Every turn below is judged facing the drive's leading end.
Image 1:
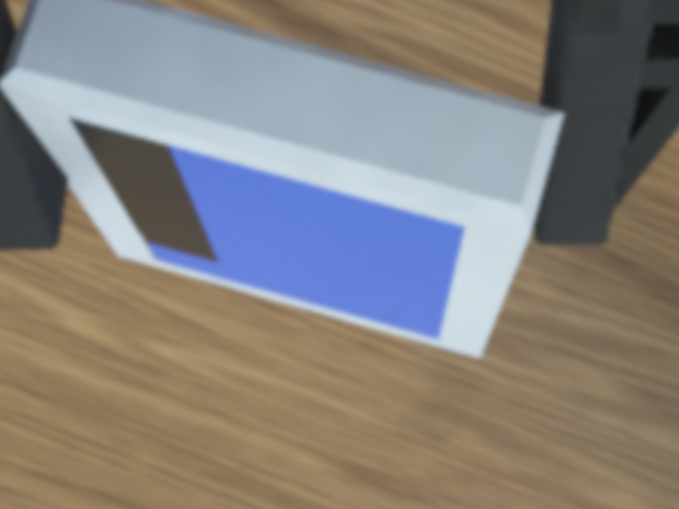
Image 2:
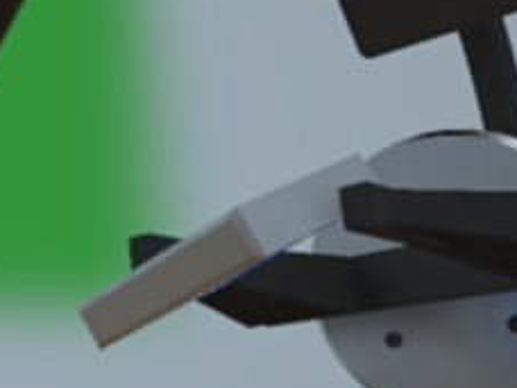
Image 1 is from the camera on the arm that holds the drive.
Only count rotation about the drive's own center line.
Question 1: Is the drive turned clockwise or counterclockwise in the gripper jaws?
counterclockwise
